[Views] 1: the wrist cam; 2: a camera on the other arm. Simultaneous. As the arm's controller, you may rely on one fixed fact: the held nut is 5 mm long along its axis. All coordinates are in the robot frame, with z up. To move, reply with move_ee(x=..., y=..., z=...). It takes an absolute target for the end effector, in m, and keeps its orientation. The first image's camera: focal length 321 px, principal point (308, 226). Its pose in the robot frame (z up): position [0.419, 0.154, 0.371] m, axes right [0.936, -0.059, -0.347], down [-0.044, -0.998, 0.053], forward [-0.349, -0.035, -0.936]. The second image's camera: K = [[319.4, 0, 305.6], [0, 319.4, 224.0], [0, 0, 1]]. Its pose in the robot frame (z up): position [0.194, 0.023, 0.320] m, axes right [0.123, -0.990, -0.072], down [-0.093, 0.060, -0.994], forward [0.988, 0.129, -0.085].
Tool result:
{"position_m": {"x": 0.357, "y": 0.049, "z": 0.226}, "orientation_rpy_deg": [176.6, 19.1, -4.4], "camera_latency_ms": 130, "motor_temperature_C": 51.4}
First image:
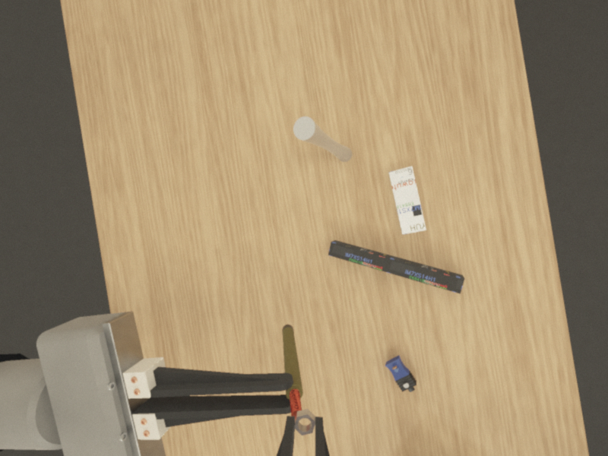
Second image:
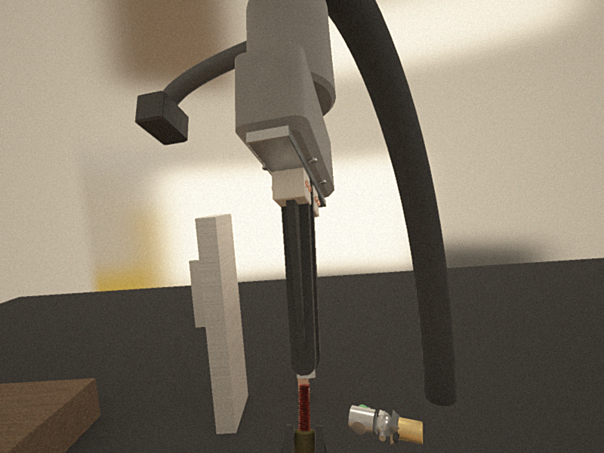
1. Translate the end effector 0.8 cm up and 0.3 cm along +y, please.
move_ee(x=0.357, y=0.052, z=0.234)
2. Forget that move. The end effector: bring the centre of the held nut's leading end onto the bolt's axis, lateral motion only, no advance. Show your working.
Now at {"x": 0.357, "y": 0.049, "z": 0.226}
Move by {"x": -0.004, "y": 0.000, "z": 0.002}
x: 0.357 - 0.004 = 0.353
y: 0.049 + 0.000 = 0.049
z: 0.226 + 0.002 = 0.228
Answer: move_ee(x=0.353, y=0.049, z=0.228)
